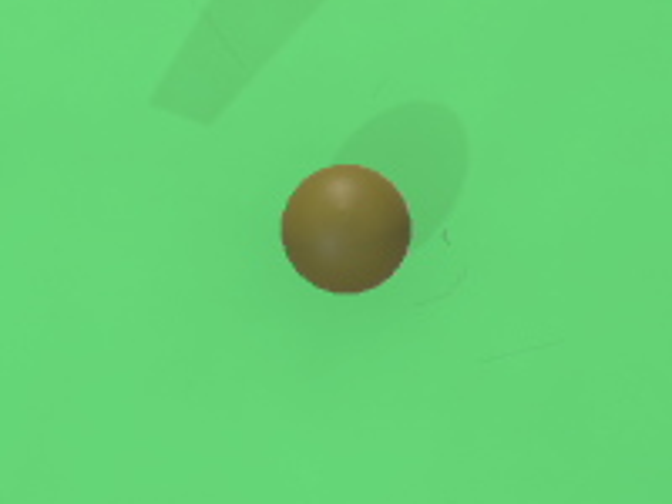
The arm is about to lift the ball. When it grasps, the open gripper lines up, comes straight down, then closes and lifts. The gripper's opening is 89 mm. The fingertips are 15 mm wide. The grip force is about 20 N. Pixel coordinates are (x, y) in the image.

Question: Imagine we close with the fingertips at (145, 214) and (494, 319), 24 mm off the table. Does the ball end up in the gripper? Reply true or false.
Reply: false
